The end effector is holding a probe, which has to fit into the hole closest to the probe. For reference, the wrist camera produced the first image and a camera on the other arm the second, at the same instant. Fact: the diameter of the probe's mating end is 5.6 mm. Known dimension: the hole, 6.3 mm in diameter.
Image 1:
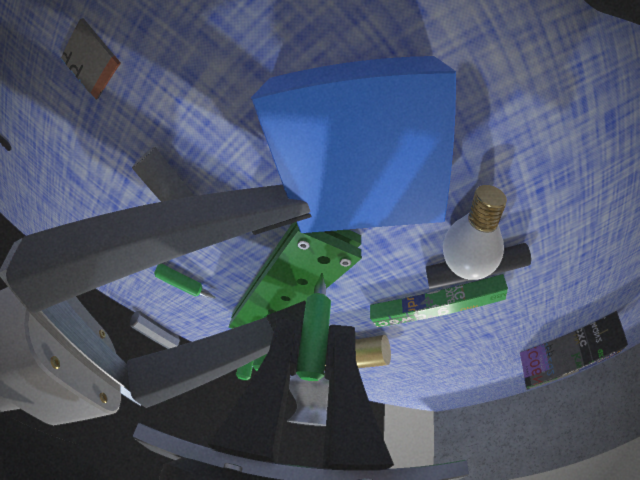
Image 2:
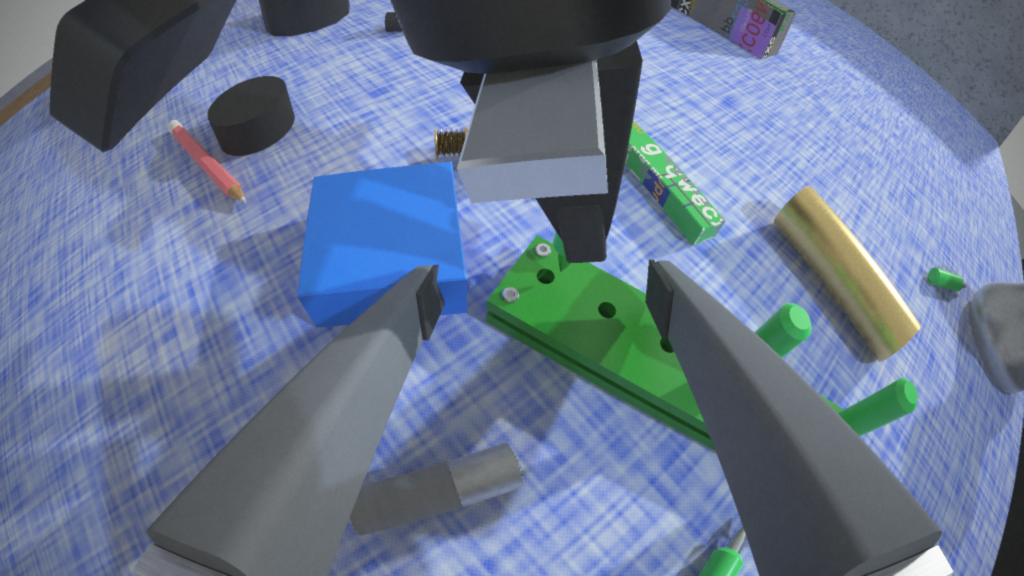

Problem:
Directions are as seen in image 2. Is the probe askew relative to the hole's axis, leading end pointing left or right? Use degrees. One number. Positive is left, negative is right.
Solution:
1
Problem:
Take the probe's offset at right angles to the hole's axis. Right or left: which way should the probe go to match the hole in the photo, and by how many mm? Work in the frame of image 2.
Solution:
Left, 4.5 mm
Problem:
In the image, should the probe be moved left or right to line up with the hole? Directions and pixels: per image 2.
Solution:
Left
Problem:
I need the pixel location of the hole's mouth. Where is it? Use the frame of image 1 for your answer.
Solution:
x=323, y=260
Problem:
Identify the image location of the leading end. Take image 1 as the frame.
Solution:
x=322, y=273
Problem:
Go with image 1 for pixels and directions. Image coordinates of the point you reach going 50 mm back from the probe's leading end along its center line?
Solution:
x=309, y=377
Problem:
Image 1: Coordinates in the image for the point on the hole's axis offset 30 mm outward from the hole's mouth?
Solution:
x=317, y=317
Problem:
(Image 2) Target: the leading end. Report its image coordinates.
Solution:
x=561, y=270
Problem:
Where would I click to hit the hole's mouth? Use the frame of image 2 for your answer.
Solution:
x=545, y=276
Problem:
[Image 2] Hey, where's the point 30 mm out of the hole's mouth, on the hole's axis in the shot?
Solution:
x=560, y=218
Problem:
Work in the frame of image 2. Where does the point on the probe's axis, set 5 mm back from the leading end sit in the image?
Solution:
x=564, y=262
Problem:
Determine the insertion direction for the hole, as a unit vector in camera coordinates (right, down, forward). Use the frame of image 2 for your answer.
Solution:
[-0.08, 0.53, 0.84]
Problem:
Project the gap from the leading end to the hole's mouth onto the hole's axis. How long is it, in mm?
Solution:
4.5 mm
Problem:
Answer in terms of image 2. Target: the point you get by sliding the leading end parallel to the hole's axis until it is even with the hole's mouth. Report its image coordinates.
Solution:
x=558, y=278
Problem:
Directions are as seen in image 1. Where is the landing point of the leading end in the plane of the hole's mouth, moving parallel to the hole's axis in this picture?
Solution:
x=322, y=265
